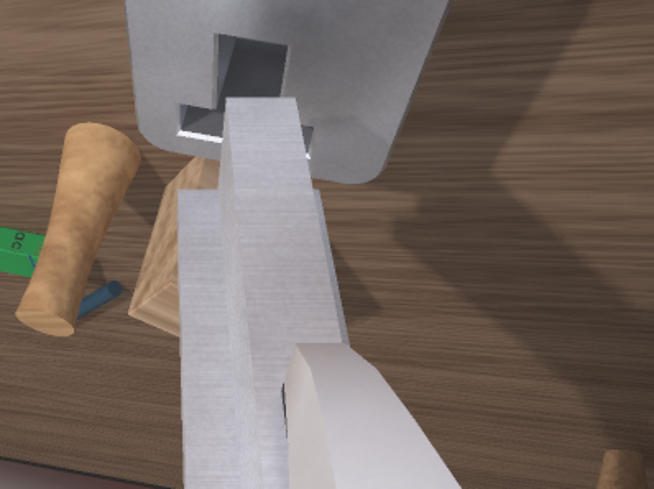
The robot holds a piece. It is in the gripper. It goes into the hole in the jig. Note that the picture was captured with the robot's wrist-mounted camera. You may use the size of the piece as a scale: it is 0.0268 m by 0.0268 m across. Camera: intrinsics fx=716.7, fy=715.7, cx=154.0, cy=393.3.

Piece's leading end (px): (251,163)
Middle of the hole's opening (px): (247,98)
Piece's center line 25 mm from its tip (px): (263,261)
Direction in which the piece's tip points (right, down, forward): [0.00, -0.82, 0.57]
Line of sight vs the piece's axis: 38°
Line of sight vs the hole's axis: 49°
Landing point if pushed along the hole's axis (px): (270,93)
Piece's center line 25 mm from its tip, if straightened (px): (220,283)

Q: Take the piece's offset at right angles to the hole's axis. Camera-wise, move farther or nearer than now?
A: Farther

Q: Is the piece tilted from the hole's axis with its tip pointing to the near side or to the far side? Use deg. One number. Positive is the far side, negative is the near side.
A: 18

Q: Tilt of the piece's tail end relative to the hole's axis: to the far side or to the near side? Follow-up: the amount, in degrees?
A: 18° to the near side

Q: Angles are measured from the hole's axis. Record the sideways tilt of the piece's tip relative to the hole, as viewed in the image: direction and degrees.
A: Left, 13°

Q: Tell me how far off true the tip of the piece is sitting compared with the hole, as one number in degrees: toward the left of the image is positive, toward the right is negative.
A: 13°
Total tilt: 22°
